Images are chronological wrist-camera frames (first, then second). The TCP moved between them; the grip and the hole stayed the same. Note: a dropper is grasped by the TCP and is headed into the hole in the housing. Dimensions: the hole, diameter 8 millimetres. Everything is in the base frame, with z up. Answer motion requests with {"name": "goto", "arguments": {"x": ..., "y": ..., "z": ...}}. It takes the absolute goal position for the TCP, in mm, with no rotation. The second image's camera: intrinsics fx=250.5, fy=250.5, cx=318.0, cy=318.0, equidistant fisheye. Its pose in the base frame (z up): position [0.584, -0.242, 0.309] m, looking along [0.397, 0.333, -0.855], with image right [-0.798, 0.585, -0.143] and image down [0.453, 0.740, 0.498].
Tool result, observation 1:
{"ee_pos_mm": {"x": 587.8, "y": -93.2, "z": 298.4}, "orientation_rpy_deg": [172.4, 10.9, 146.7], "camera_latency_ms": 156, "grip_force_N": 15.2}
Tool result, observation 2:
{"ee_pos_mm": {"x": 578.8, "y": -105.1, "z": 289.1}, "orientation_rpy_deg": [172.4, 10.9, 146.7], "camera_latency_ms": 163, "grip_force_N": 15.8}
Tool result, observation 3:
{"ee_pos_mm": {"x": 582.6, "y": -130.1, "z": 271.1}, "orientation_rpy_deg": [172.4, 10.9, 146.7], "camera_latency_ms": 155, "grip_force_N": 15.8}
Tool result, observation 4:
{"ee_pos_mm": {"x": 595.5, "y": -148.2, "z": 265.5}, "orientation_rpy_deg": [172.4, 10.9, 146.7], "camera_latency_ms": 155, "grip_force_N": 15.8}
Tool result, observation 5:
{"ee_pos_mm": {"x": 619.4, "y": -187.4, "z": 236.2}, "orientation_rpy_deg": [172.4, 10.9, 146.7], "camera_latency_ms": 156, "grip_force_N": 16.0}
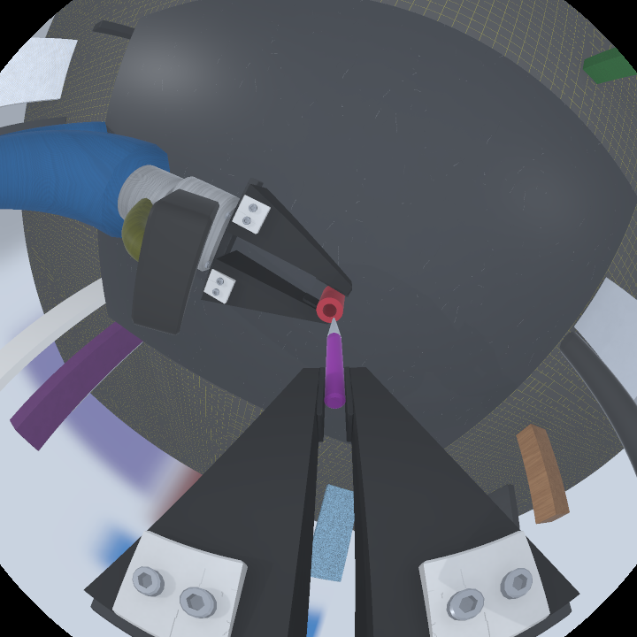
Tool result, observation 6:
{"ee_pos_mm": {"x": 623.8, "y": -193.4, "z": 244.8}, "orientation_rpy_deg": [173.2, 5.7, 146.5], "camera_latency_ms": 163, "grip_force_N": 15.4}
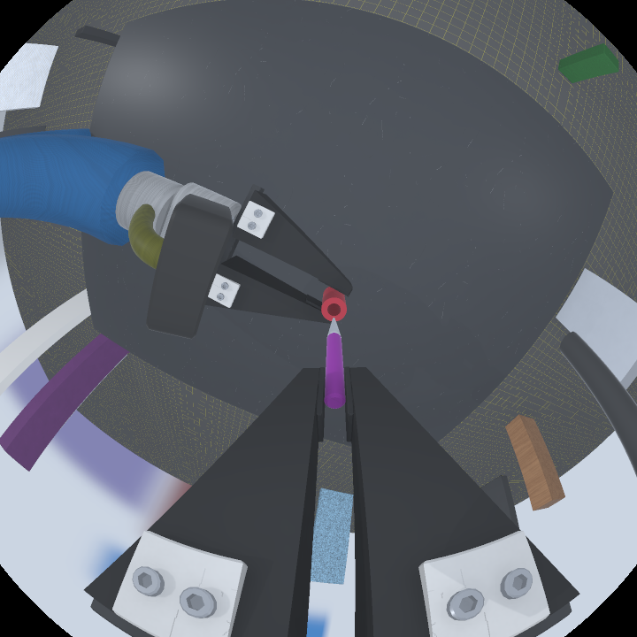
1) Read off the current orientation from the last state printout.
[173.2, 5.7, 146.5]

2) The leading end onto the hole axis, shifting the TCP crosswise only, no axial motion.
{"name": "goto", "arguments": {"x": 622.2, "y": -195.5, "z": 244.4}}

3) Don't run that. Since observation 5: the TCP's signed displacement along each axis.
{"x": 4.4, "y": -6.0, "z": 8.6}
